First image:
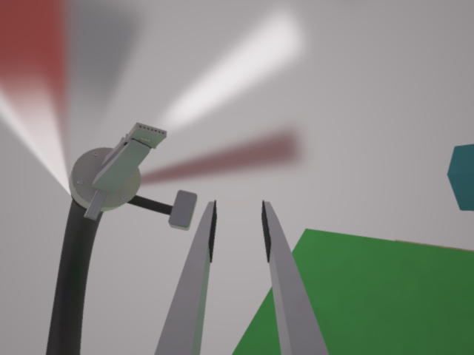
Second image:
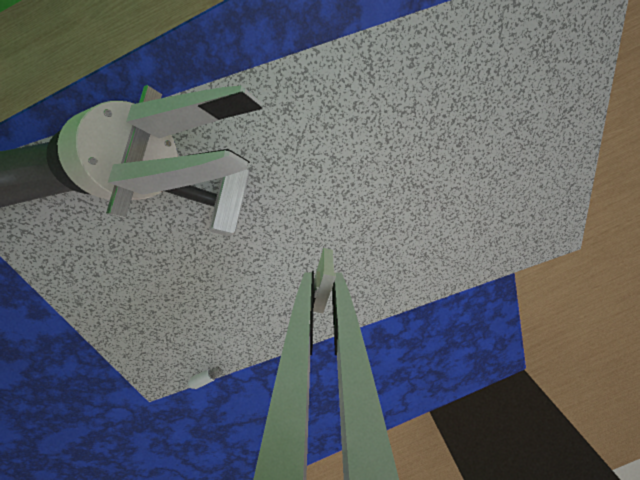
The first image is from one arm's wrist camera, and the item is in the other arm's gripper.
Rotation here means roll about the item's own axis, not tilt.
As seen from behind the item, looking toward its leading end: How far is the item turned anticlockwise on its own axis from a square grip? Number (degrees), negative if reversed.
-14
